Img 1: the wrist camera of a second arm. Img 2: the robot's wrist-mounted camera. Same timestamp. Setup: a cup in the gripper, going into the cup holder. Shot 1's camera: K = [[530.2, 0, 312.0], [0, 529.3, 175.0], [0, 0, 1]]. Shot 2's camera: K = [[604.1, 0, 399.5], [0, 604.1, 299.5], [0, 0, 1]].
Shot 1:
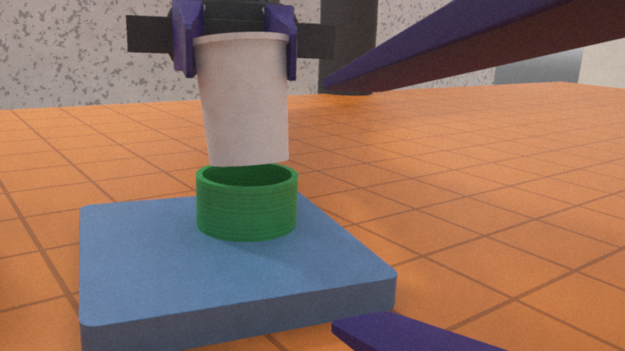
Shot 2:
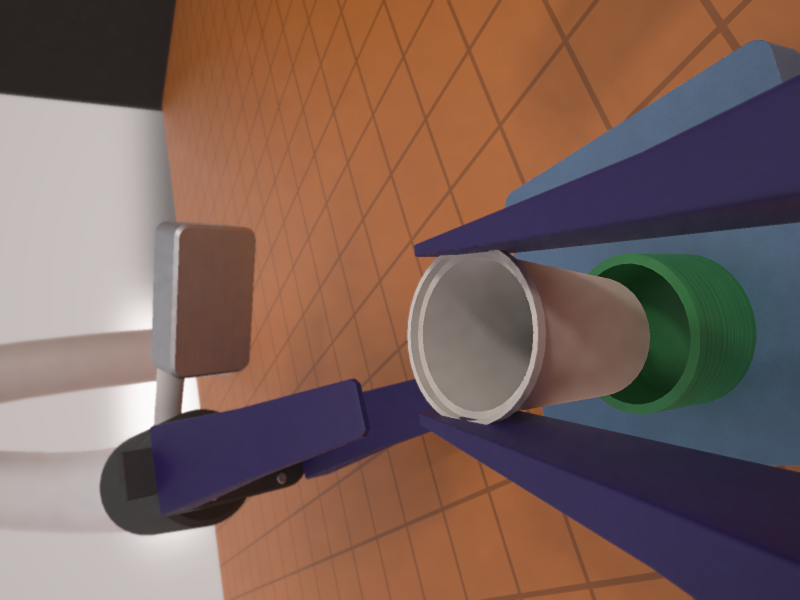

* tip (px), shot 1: [249, 161]
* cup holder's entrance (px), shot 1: [247, 173]
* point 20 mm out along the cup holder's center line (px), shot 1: [248, 117]
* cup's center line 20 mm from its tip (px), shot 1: [244, 102]
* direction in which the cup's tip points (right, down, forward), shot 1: [0.07, 0.99, 0.12]
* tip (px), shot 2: [594, 336]
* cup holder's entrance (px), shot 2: [627, 333]
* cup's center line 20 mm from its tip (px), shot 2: [537, 335]
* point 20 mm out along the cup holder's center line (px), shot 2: [560, 339]
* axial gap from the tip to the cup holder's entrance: 5 mm
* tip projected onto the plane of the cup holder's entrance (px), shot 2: [611, 334]
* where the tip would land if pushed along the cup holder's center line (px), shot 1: [249, 177]
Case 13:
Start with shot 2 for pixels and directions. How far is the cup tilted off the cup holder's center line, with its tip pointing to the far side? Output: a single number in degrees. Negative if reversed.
+10.4
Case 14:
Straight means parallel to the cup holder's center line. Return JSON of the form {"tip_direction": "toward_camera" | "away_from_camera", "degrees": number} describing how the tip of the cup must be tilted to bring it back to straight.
{"tip_direction": "toward_camera", "degrees": 10.4}
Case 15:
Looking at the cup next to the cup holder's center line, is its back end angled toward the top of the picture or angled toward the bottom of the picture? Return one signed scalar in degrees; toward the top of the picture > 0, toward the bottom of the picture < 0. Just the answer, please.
+3.5
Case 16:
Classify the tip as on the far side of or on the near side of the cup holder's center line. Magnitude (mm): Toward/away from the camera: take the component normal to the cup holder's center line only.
far side, 5 mm
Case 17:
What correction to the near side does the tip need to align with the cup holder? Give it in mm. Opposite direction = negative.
+5
